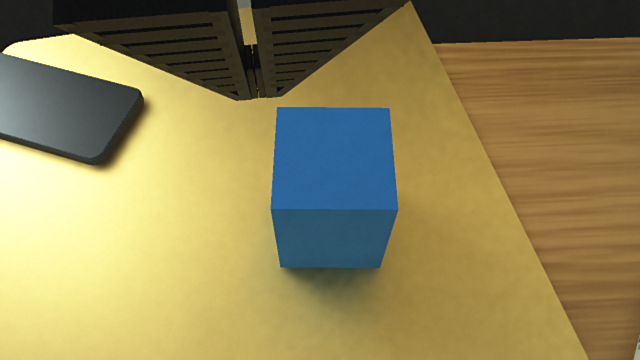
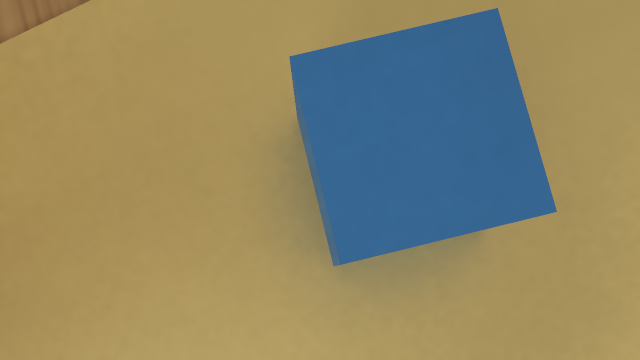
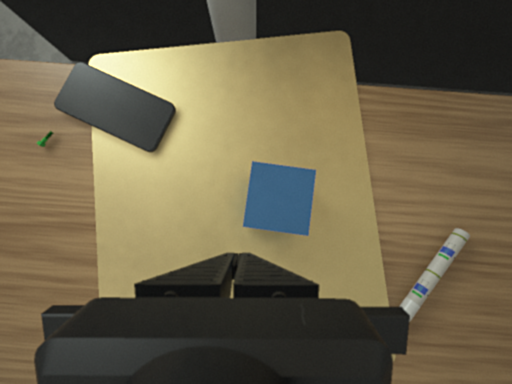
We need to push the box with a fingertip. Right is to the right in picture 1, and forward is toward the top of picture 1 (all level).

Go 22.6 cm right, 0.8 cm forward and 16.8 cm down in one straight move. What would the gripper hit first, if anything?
The marker
